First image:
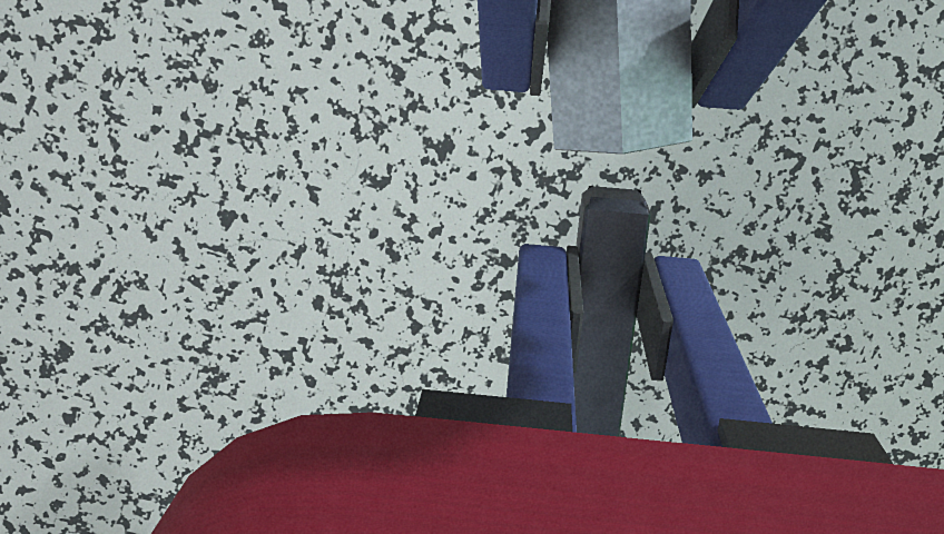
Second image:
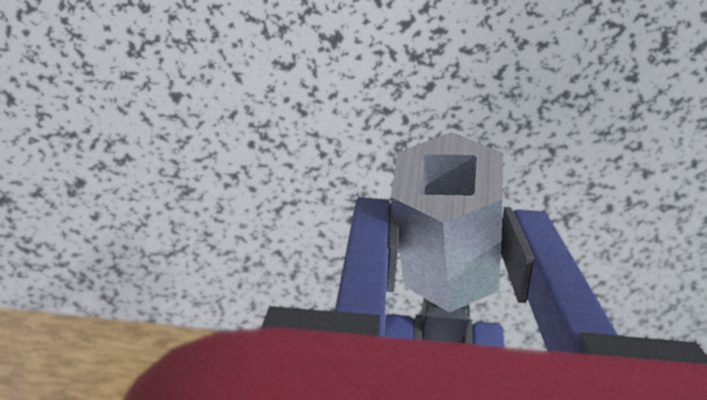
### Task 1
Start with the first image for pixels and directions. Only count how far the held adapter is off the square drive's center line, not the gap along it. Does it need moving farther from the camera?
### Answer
No.
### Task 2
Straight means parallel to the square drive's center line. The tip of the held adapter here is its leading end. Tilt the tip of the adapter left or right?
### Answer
Left
